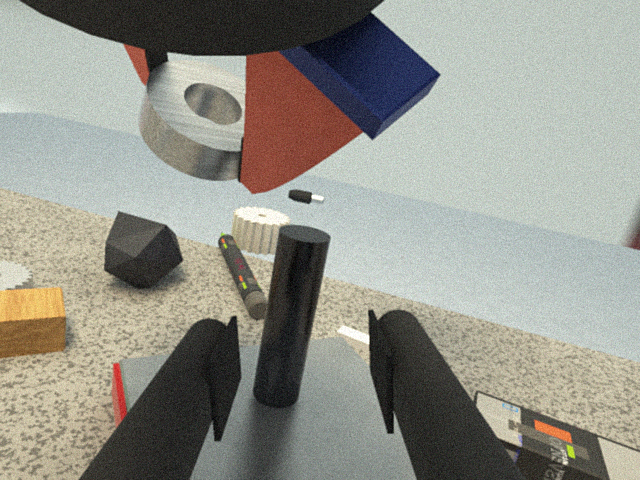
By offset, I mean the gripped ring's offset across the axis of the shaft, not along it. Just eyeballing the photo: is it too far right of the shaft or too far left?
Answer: It's too far left.

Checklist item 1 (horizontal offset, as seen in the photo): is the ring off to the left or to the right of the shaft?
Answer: Left

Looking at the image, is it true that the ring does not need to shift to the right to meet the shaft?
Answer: No

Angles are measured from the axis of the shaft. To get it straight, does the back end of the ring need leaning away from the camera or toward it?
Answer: Away from the camera

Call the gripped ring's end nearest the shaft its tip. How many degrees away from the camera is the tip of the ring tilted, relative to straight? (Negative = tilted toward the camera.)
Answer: 32°

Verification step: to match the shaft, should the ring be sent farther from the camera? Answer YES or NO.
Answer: NO

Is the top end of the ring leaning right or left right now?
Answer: Right
